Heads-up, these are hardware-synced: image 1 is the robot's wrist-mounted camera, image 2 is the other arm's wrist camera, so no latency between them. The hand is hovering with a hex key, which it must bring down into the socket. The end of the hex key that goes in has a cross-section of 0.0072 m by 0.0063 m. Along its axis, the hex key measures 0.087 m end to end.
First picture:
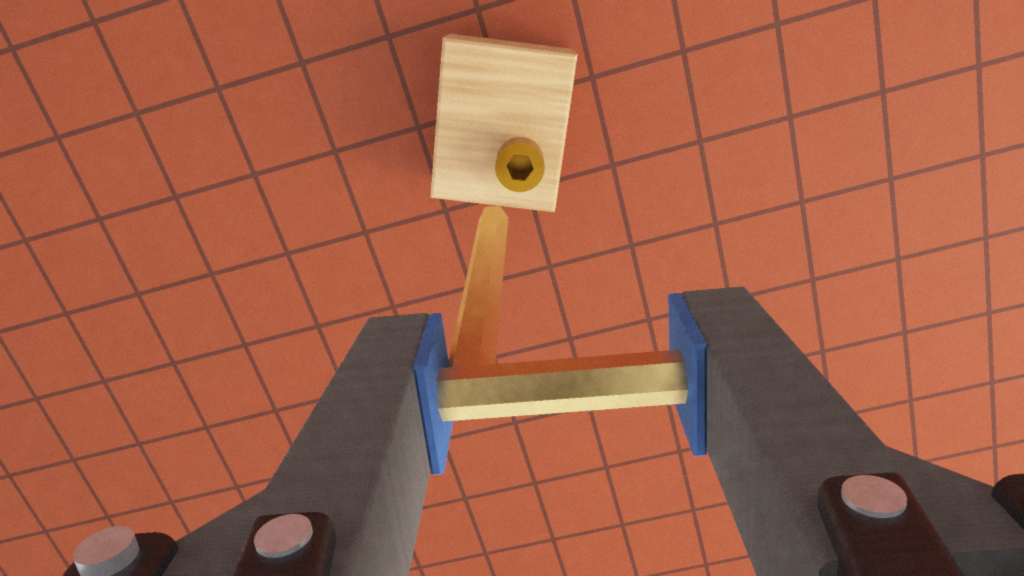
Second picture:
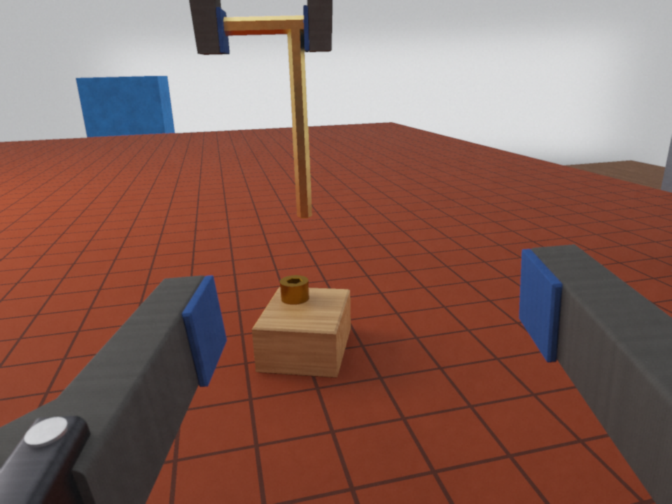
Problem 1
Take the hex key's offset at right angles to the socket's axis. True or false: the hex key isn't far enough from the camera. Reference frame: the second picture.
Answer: False
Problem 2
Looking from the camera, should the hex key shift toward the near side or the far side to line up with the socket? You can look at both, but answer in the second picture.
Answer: Near side
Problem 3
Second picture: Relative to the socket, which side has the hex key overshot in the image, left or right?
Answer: Right
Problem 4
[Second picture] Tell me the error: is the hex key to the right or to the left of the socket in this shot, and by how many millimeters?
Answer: To the right, 6.7 millimeters
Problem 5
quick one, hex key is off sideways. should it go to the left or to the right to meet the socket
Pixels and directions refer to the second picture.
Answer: to the left
